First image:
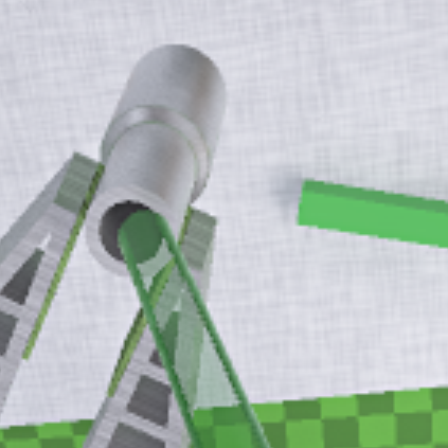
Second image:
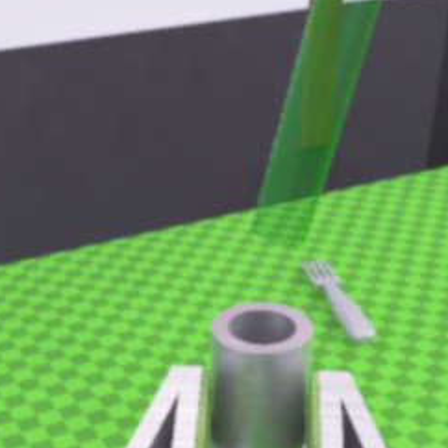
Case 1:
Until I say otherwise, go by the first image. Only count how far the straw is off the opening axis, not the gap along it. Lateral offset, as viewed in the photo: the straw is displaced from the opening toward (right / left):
Right
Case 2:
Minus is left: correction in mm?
-2.4 mm
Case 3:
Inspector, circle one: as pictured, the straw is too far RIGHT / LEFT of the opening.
Right
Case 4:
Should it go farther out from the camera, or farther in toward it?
Farther out from the camera, 5.4 mm.
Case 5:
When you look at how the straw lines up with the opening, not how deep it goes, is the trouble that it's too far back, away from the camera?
No
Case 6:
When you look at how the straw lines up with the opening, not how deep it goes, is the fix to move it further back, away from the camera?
Yes
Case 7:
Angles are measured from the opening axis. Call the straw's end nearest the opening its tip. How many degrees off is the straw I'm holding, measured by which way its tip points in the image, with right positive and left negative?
-14°
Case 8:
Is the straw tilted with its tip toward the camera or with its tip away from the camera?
It's tilted 6° with its tip away from the camera.
